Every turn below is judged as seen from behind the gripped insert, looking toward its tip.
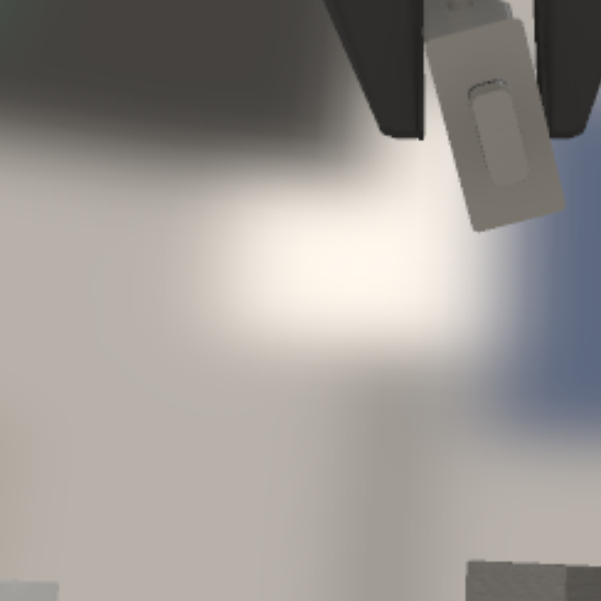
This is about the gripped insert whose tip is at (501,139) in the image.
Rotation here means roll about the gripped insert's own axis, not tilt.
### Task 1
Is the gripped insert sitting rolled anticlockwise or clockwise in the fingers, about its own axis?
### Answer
Clockwise
